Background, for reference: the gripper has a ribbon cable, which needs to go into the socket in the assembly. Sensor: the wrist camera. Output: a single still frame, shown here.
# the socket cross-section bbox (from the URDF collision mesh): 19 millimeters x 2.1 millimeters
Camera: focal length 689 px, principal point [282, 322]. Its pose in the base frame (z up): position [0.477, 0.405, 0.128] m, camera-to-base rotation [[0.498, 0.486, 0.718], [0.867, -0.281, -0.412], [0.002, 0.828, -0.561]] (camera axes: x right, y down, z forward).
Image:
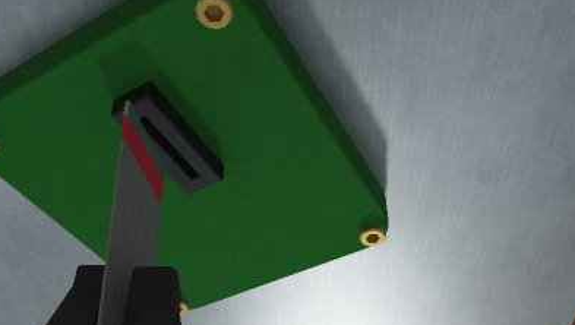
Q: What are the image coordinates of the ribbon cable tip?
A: [146, 135]

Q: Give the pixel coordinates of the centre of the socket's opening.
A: [169, 150]

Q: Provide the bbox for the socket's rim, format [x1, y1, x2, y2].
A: [137, 117, 199, 180]

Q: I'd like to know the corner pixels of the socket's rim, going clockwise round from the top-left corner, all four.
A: [137, 121], [145, 117], [199, 176], [192, 180]

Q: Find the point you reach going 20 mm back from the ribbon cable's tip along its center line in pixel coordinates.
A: [137, 214]

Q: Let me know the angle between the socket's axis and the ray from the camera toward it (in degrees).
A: 43

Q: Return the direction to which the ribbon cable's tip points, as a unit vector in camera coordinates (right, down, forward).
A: [-0.03, -0.85, 0.52]

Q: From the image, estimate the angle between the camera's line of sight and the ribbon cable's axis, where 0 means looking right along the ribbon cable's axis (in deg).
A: 44

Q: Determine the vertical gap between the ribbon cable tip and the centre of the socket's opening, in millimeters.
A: 7

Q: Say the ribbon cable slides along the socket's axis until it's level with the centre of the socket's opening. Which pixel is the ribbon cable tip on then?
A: [149, 111]

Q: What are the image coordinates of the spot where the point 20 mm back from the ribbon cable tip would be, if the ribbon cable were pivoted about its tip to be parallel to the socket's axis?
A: [133, 210]

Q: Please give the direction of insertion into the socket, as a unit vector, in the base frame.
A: [0.00, 0.00, -1.00]

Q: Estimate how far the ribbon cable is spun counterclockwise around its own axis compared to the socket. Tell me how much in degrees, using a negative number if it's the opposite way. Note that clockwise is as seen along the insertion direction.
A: -17

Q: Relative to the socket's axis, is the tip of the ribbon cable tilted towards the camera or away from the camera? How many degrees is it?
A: 2 deg towards

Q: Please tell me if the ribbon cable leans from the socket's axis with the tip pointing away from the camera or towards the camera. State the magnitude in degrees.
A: 2 deg towards

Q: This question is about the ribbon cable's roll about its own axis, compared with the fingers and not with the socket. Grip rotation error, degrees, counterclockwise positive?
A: +14°

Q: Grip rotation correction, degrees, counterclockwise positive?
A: -14°

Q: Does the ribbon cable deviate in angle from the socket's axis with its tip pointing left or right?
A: Left

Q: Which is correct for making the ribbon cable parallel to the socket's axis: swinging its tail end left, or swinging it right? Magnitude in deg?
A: 2 deg left

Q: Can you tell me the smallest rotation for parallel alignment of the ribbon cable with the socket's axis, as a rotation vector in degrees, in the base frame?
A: [0, -3, 0]

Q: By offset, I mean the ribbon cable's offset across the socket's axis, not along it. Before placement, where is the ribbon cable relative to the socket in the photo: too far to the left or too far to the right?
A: It's too far to the left.

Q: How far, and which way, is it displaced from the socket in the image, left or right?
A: 5 mm left

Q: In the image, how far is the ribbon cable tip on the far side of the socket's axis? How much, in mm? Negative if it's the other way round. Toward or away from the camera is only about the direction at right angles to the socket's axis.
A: -9

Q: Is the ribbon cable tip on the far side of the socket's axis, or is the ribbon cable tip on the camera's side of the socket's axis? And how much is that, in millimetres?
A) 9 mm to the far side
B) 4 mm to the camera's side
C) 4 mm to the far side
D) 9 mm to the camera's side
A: D

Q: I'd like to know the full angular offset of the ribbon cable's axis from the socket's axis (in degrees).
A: 3
